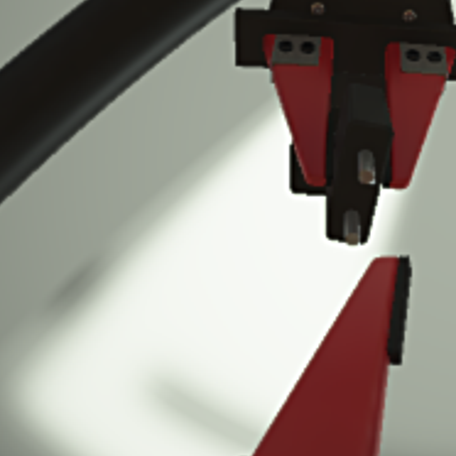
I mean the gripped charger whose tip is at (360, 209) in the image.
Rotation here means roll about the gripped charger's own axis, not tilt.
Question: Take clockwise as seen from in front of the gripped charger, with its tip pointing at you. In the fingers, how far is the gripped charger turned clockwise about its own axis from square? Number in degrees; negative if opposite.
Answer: 8.5

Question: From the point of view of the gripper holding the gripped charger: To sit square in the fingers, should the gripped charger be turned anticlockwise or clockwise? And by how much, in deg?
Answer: 8.5° clockwise

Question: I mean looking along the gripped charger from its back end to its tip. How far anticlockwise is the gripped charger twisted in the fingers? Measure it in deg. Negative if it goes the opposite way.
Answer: 8.5
